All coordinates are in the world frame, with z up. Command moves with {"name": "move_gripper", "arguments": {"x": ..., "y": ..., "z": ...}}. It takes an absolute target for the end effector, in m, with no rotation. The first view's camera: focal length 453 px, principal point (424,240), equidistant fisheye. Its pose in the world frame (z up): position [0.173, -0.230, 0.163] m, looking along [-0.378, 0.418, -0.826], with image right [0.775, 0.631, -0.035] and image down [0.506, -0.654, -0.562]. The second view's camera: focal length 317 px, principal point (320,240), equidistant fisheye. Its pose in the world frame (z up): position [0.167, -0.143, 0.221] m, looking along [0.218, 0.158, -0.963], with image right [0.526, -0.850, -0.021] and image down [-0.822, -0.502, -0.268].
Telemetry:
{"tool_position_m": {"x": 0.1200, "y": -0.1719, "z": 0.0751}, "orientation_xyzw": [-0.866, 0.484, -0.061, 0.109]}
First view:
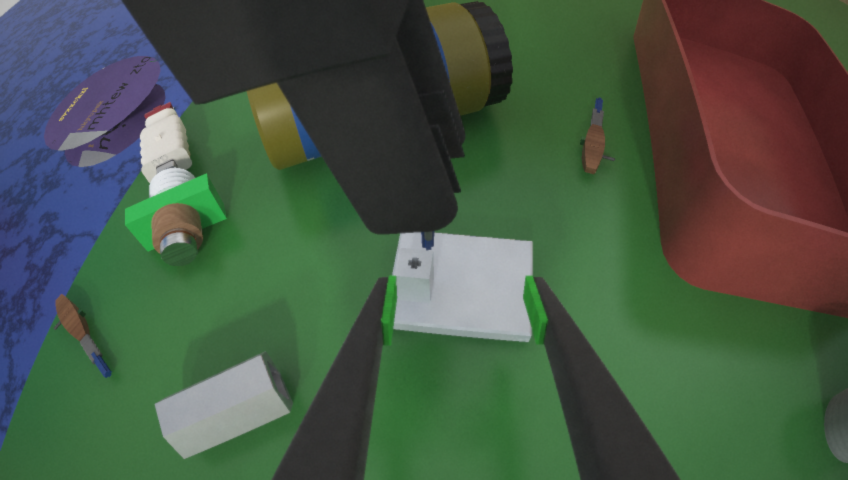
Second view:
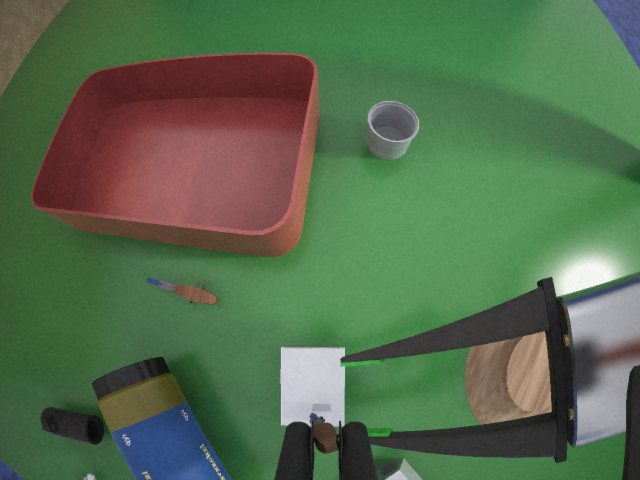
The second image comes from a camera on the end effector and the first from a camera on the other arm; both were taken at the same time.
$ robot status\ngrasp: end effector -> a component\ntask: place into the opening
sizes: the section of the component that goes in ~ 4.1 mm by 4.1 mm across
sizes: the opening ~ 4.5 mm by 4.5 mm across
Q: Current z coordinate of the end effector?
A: 0.0751 m
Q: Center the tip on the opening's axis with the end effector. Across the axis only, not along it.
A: {"name": "move_gripper", "arguments": {"x": 0.1190, "y": -0.1783, "z": 0.0751}}
